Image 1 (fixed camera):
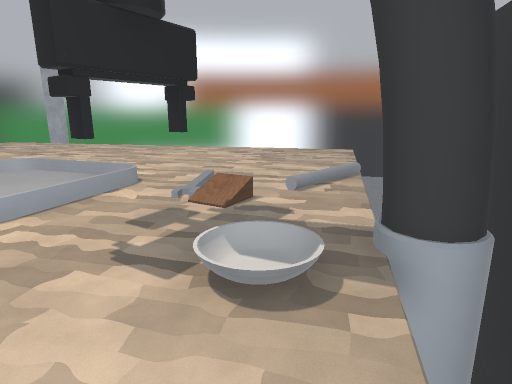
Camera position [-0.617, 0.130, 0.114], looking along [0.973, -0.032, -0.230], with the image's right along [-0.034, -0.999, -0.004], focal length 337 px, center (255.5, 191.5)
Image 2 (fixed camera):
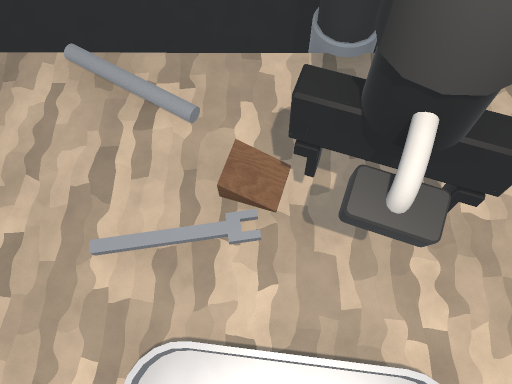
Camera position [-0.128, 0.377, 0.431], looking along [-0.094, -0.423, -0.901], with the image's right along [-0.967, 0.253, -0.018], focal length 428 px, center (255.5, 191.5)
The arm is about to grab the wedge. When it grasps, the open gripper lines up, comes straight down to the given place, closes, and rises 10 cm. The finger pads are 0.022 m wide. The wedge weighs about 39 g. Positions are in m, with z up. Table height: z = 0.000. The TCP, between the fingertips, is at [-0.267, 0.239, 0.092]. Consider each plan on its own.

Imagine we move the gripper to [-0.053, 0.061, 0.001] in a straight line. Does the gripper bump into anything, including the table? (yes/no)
yes

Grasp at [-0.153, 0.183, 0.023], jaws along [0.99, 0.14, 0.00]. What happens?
It slips out of the fingers as they lift.

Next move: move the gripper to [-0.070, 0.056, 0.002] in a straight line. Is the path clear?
No.
